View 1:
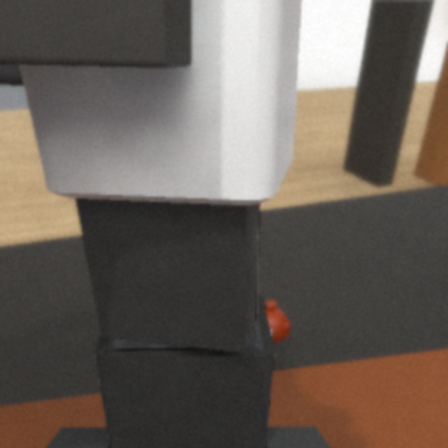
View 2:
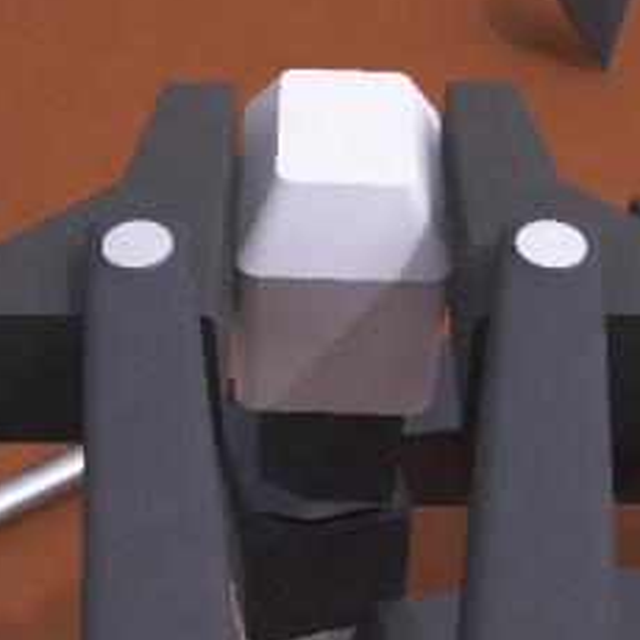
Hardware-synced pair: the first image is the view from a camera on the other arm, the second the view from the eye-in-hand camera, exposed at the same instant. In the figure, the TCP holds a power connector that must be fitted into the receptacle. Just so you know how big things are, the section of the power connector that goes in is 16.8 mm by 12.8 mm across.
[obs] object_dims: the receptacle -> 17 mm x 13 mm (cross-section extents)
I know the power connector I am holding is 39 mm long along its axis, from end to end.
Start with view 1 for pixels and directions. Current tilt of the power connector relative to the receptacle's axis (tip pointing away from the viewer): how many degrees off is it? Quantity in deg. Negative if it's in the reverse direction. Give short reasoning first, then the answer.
If it were straight, the power connector would be seen about 63° from end-on
It's seen about 61° from end-on
Its tail end leans 63 - 61 = 2° toward the viewer, so its tip points away from the viewer
=> 2
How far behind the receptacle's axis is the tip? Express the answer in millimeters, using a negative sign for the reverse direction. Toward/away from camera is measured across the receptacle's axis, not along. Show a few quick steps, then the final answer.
View 1: tip at (187, 318), receptacle at (186, 321)
View 2: tip at (324, 430), receptacle at (303, 446)
Let g be the gap along the axis, d the offset away from view 1's camera, and s the offset to the right in view 1
s ≈ 0.0 mm
In view 1 it looks 0.4 mm out along the axis: 0.88 g + 0.47 d = 0.4
In view 2 it looks 2.1 mm across the axis (right is positive): -0.96 d - 0.28 s = 2.1
Solving: g = 1.6 mm, d = -2.2 mm
=> -2.2
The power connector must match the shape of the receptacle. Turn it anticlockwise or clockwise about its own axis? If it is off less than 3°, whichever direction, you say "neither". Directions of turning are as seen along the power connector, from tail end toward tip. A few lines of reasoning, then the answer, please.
Across its tip, its midline runs from (123, 312) to (255, 325)
Matched to the receptacle, that would run from (118, 320) to (255, 316)
So it's rolled about 15° clockwise
=> Anticlockwise
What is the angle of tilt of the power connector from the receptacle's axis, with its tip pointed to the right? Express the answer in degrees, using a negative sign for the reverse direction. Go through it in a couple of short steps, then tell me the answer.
Tip at (187, 318)
20 mm back along its center line: (174, 137)
If it were straight, that would be at (181, 136)
The difference has a component of 6.7 px to the left
At about 10.25 px/mm, that's 6.7 / 10.25 = 0.7 mm
Its tail end leans asin(0.7 / 20) = 2° that way, so its tip points to the right
=> 2
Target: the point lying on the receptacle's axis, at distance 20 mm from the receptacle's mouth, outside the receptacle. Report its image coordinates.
(181, 150)
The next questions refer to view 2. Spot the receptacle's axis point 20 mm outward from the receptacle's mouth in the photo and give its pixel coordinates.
(302, 305)
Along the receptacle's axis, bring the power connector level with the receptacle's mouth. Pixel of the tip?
(324, 441)
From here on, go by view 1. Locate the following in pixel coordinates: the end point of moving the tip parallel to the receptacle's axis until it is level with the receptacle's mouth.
(187, 329)
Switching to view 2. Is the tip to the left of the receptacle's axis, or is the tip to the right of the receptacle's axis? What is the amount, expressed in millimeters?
Right, 2.1 mm
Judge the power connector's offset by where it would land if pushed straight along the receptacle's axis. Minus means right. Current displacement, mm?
-2.1 mm
